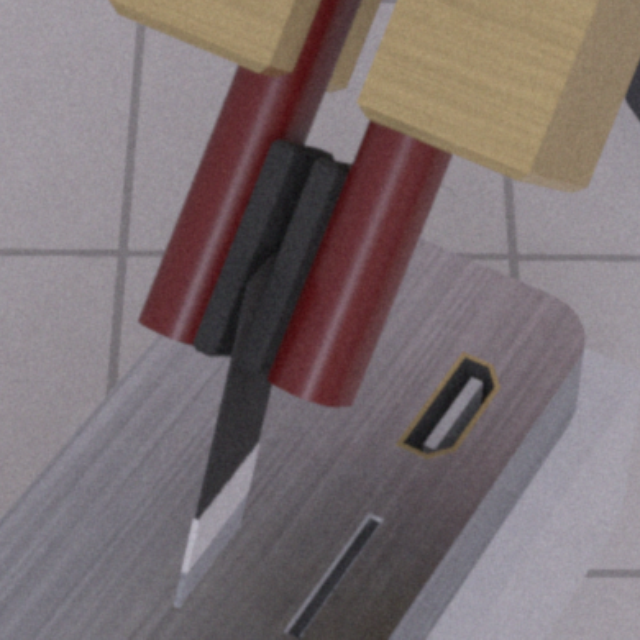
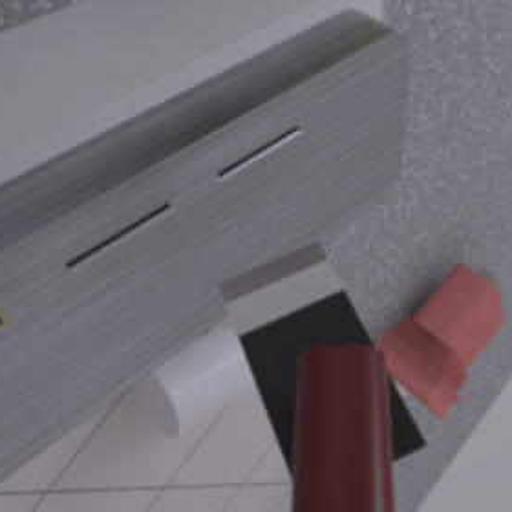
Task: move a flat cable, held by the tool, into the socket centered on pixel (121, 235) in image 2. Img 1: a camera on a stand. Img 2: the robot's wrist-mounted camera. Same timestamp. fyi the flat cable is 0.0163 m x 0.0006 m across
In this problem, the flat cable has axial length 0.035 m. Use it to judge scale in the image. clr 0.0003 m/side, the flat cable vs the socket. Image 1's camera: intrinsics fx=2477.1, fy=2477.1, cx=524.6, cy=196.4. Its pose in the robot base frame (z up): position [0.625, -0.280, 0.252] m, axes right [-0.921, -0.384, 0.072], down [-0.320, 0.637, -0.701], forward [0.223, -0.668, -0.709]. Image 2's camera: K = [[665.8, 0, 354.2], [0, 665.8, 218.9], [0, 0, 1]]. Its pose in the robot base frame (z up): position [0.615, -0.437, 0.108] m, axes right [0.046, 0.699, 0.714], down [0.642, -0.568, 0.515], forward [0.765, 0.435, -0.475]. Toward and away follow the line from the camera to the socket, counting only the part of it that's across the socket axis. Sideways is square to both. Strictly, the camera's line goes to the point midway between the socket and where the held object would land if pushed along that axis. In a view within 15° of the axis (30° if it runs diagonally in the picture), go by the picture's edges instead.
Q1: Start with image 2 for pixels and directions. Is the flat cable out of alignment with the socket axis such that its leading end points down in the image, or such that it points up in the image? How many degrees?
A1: up, 20°
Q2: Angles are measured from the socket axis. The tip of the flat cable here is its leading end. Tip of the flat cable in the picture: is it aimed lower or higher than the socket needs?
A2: higher
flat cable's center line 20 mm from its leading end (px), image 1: (248, 390)
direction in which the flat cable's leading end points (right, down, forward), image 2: [-0.40, -0.67, 0.63]
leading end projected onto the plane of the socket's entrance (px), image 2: (209, 212)
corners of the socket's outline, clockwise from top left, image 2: (66, 264), (170, 202), (171, 208), (69, 270)
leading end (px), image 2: (269, 263)
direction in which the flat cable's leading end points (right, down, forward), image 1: [-0.24, 0.88, 0.42]
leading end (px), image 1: (208, 564)
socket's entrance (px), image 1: (334, 574)
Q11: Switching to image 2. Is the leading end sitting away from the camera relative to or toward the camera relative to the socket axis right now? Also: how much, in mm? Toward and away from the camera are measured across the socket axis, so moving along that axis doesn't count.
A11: away, 11.0 mm
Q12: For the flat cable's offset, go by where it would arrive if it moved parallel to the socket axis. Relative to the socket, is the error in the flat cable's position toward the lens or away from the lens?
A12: Away from the lens
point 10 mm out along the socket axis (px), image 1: (336, 516)
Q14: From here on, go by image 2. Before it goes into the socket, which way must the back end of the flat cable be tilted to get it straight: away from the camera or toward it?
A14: The back end must be tilted 9° away from the camera.
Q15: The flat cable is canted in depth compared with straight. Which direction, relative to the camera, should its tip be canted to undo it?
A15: Toward the camera
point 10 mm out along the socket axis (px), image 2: (161, 273)
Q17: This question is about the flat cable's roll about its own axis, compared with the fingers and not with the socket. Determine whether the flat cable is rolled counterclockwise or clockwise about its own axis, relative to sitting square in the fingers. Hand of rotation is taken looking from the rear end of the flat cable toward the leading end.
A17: counterclockwise
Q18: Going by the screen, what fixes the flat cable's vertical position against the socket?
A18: Bring it lower
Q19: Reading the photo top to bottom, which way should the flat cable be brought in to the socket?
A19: Toward the bottom
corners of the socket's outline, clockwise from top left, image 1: (370, 515), (380, 520), (298, 636), (287, 631)
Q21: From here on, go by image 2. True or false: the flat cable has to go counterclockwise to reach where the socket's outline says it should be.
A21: False.
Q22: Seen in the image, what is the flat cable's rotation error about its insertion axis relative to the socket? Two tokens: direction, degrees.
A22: anticlockwise 9
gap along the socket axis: 14.9 mm
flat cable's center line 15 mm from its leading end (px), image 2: (304, 340)
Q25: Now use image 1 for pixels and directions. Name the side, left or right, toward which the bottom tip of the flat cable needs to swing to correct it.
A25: right
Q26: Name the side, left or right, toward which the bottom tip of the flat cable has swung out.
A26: left
